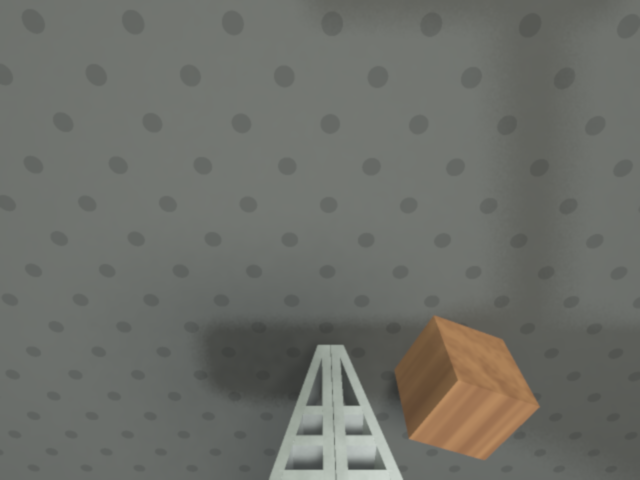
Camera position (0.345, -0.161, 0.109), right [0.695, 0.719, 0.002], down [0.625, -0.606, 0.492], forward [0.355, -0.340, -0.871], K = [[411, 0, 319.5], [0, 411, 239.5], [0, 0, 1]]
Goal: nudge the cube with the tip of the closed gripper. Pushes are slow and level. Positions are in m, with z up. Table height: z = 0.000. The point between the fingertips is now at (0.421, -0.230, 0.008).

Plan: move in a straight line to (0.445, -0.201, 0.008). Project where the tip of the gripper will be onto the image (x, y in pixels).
(444, 351)

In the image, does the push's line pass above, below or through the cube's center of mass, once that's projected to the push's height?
Above it

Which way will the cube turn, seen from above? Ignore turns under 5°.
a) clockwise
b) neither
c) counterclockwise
a
